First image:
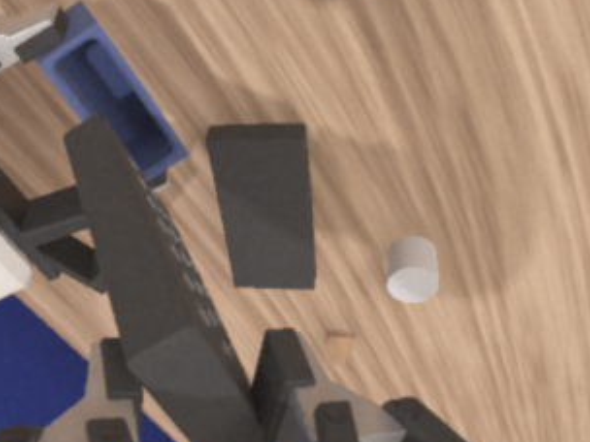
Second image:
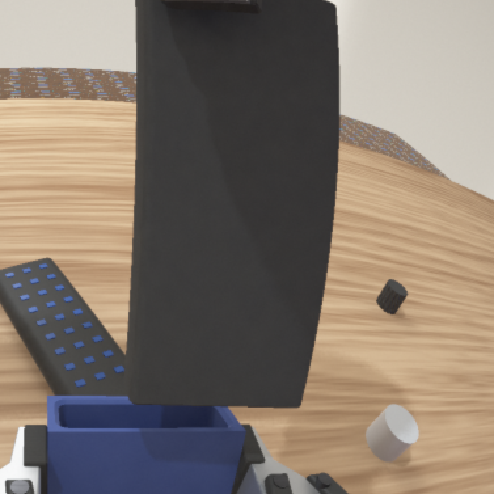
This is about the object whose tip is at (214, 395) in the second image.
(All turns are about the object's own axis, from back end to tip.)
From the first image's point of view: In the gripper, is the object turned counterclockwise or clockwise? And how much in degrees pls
32 deg counterclockwise
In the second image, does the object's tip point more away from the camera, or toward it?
Away
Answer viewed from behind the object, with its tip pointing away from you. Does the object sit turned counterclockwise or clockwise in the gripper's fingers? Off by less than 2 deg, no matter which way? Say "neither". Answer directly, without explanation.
Counterclockwise
